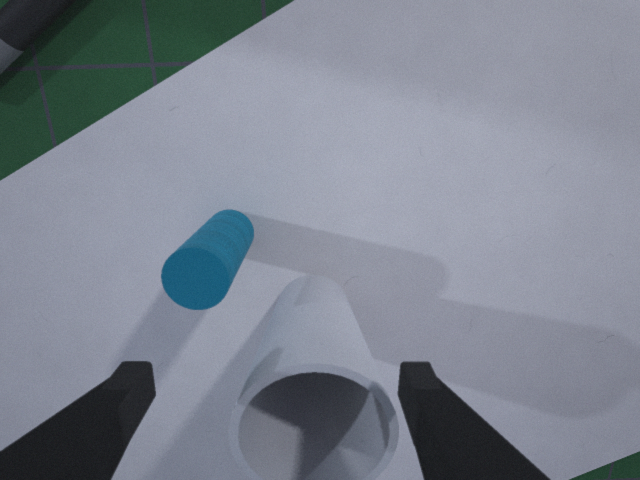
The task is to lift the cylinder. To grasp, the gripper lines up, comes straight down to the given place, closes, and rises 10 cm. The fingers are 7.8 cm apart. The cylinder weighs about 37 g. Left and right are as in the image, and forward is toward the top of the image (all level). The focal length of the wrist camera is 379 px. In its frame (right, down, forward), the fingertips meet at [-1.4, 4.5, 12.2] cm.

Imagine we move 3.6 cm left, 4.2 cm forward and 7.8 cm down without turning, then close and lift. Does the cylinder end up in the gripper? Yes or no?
No

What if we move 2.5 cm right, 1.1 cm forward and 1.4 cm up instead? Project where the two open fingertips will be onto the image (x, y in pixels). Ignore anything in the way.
[219, 376] and [498, 376]

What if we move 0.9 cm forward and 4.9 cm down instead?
[196, 288] and [375, 289]

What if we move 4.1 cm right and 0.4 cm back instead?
[285, 387] and [523, 387]

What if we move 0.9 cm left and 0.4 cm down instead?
[131, 370] and [368, 370]
